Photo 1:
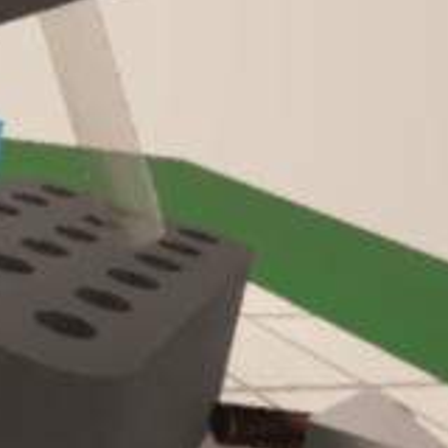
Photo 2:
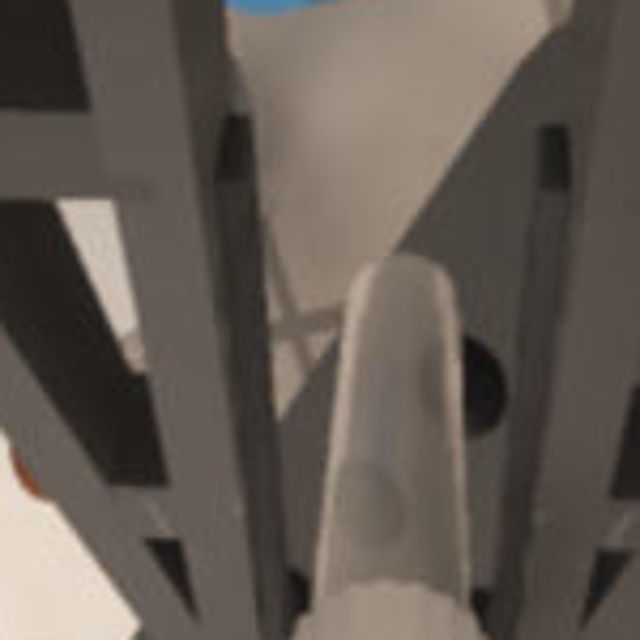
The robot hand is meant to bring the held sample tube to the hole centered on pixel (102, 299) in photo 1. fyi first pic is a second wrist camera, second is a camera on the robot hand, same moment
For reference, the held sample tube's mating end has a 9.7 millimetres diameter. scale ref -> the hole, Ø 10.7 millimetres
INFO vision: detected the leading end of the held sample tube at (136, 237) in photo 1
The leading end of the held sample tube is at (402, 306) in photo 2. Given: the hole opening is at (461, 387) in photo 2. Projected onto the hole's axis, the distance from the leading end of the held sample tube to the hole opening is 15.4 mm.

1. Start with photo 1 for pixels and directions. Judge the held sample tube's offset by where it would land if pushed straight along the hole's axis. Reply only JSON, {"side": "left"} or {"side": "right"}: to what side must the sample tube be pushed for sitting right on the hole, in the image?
{"side": "left"}

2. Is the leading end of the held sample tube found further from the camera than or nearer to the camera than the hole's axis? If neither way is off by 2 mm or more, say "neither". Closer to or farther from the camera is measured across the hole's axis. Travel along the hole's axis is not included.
Nearer

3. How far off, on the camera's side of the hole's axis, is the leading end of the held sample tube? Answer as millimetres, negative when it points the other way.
12

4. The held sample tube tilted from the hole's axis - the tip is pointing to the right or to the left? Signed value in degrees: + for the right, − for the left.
27

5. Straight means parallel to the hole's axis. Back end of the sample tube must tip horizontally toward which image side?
Right
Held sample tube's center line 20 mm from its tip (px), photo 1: (102, 123)
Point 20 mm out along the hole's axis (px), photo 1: (126, 193)
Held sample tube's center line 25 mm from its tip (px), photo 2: (397, 430)
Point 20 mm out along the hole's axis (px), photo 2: (362, 455)
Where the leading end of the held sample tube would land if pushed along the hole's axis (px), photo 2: (480, 262)
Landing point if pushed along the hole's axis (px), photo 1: (116, 326)
